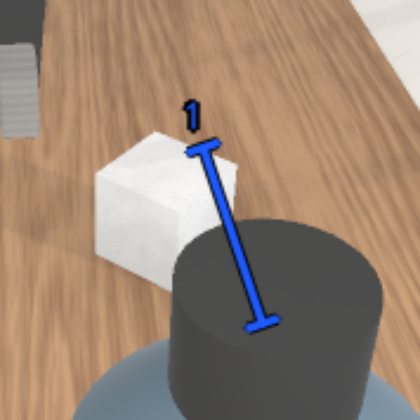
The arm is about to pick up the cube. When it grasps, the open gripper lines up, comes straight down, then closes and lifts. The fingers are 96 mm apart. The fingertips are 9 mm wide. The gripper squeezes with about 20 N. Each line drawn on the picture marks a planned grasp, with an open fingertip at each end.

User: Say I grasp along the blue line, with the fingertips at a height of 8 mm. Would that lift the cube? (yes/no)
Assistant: no
